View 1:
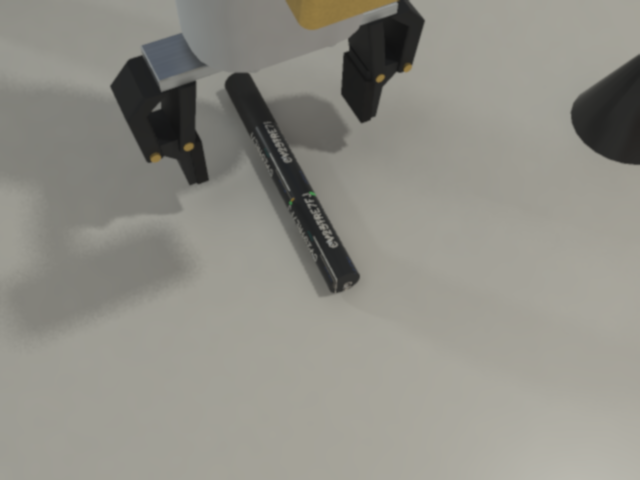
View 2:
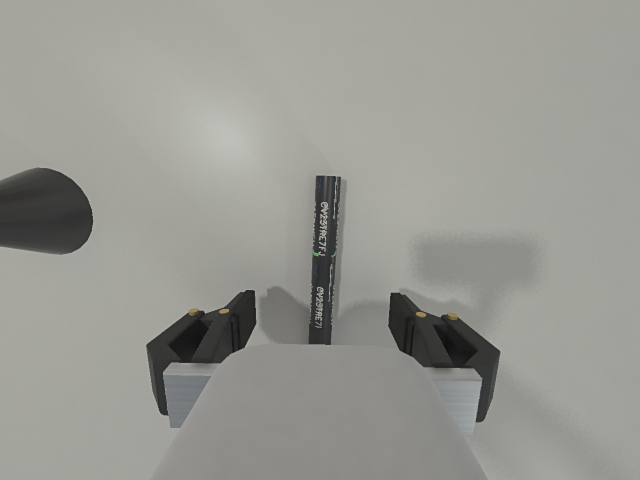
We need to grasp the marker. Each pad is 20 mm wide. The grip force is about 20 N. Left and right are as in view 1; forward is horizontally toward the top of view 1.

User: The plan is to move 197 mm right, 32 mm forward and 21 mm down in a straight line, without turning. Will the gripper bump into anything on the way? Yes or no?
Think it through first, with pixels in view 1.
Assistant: Path of the gripper's tip: (277, 135) to (637, 120)
Height above the table: 27 mm to 6 mm
After 120 mm, a finger hits the cone at (633, 63).
Answer: Yes
